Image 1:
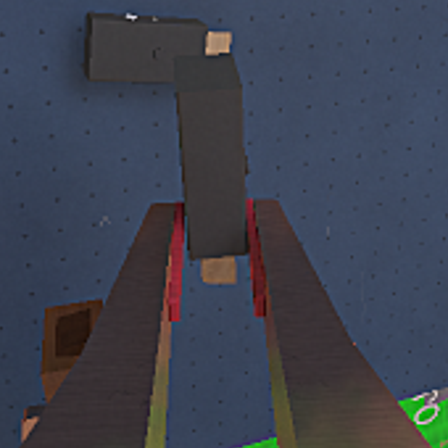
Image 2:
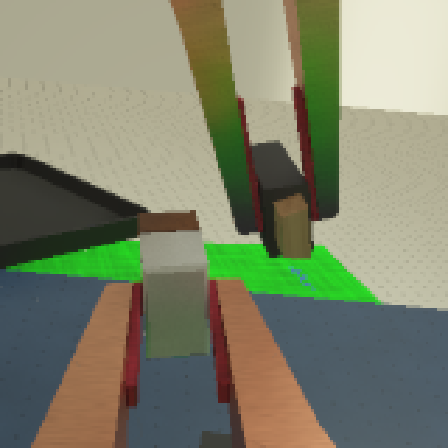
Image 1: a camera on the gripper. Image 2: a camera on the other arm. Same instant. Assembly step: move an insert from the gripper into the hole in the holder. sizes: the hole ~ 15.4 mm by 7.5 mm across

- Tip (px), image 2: (296, 236)
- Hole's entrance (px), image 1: (73, 333)
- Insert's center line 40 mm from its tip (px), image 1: (207, 99)
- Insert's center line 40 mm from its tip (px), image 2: (266, 180)
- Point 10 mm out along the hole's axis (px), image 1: (67, 296)
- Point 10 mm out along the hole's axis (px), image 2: (165, 235)
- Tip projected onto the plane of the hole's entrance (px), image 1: (218, 301)
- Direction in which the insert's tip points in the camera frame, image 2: [0.12, 0.39, -0.91]
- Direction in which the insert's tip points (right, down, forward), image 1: [0.02, 0.90, 0.43]
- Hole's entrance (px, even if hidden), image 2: (168, 253)
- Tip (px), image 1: (216, 265)
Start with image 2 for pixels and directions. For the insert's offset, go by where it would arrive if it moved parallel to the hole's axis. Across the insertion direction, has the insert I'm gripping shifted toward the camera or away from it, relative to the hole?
It has shifted away from the camera.
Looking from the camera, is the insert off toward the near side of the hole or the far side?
Far side
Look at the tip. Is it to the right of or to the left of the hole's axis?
Right
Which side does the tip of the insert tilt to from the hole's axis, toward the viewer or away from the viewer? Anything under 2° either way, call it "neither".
neither
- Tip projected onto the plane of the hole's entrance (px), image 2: (305, 254)
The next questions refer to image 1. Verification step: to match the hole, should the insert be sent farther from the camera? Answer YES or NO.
NO
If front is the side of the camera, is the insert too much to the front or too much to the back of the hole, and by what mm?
Too much to the back, 2.8 mm.
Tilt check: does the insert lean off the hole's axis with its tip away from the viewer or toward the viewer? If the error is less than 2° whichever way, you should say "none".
none
